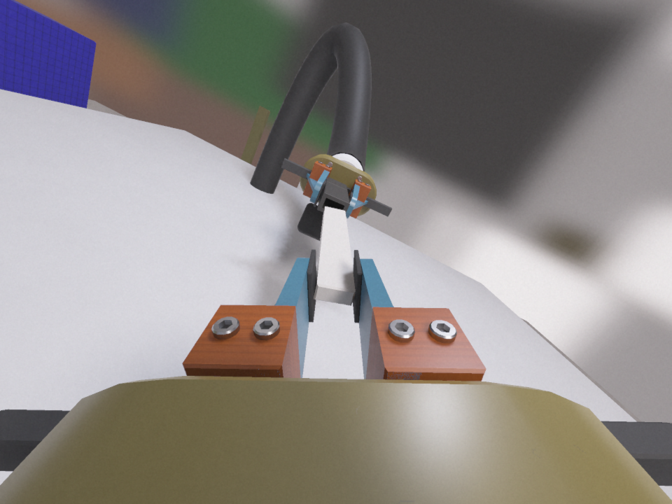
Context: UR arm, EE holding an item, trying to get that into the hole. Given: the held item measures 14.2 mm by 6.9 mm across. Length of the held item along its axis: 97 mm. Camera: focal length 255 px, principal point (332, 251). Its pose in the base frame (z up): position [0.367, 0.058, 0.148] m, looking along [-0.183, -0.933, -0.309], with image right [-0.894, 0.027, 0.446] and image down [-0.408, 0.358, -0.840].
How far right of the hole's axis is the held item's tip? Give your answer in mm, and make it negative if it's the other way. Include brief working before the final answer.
Tip at (334, 213), hole at (333, 206)
Gap along the axis ≈ 24.5 mm
Pushed straight in, it lands at (334, 203)
Its miss has a component of 0.8 px right
Scale that way ≈ 1.27 px/mm
Offset = 0.8 / 1.27 = 0.6 mm
Answer: 0.6

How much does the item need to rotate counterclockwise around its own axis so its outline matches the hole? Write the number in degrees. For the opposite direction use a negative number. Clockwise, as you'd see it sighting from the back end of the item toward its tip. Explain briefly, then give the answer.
Across its tip, its midline runs from (325, 211) to (342, 214)
Matched to the hole, that would run from (325, 209) to (342, 216)
So it's rolled about 11° counterclockwise
Answer: -11

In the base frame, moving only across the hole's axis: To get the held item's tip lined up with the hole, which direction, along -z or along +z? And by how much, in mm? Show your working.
Move right ≈ -0.6 mm, along [-0.91, 0.04, 0.42]
Move farther from the camera ≈ 2.5 mm, along [-0.42, -0.09, -0.90]
z: -0.6 × 0.42 + 2.5 × -0.9 = -2.5 mm
Answer: -z, 2.5 mm

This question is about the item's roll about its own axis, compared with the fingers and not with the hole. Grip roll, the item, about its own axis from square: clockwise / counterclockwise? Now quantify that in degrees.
clockwise, 12°

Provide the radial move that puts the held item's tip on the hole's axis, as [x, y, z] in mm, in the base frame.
[-0.5, -0.2, -2.5]

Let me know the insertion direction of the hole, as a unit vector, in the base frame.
[0.00, -1.00, 0.09]

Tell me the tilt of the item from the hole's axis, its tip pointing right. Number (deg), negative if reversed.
-1

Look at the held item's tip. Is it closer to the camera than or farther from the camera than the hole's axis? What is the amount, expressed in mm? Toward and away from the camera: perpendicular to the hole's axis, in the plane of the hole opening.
closer, 2.5 mm

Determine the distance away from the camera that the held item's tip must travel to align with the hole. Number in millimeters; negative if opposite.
2.5

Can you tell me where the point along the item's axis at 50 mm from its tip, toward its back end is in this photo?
(334, 242)

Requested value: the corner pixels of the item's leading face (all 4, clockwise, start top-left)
(325, 207), (343, 211), (342, 218), (324, 214)

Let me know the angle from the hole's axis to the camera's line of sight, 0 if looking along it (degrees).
16°

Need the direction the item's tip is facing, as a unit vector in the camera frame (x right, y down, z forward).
[0.00, -0.44, 0.90]

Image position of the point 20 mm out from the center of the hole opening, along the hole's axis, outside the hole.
(333, 214)

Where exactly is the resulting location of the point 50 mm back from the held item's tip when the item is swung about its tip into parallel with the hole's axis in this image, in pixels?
(333, 241)
